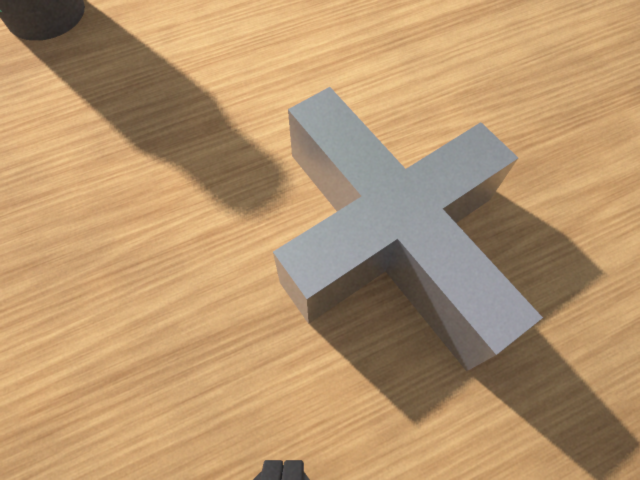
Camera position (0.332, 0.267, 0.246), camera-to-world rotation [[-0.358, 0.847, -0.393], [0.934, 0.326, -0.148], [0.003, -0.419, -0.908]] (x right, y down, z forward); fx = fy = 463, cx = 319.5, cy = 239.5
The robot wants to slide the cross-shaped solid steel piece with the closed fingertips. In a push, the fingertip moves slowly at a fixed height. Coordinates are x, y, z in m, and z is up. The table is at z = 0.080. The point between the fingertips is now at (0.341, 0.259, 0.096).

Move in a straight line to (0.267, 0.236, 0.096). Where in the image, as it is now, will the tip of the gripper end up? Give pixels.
(304, 232)

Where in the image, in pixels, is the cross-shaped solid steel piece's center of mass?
(395, 222)

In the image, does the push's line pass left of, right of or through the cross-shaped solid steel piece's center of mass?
Left of it

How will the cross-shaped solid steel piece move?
It slides, and turns clockwise by about 25° (seen from above).
